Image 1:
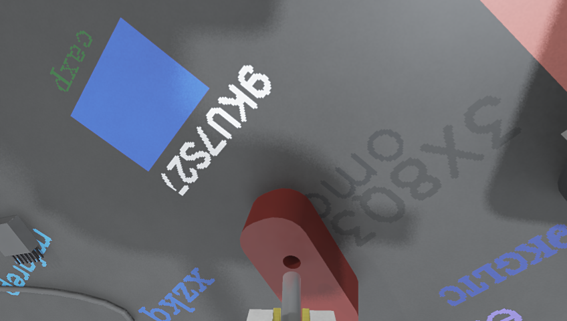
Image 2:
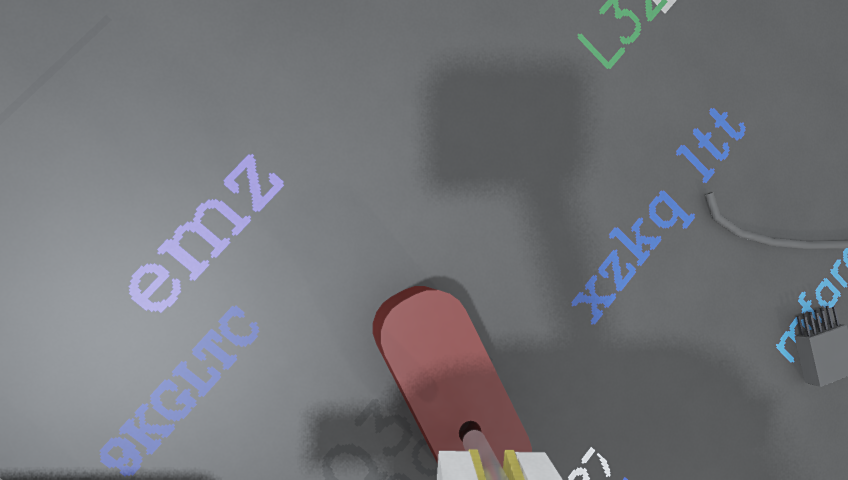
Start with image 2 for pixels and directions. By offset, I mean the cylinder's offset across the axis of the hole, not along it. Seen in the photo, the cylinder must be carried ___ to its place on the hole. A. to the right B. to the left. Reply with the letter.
A

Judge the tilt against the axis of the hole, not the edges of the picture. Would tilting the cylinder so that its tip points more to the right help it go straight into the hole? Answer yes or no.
no

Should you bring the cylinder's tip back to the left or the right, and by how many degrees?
The left, 8.0°

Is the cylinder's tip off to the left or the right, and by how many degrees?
The right, 8.0°
